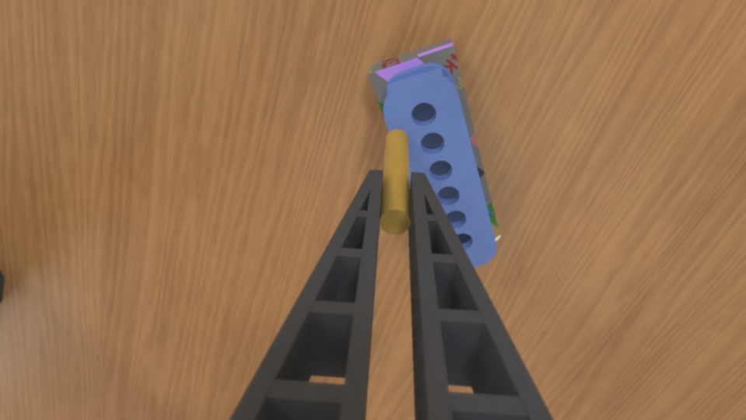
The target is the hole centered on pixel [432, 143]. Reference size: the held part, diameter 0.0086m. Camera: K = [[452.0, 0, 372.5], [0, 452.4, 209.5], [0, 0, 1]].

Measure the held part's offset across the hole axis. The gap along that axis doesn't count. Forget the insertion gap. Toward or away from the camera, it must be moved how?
Away from the camera
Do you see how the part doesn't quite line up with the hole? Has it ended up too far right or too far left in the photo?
It's ended up too far left.
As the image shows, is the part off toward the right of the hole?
No
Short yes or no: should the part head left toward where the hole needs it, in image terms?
No
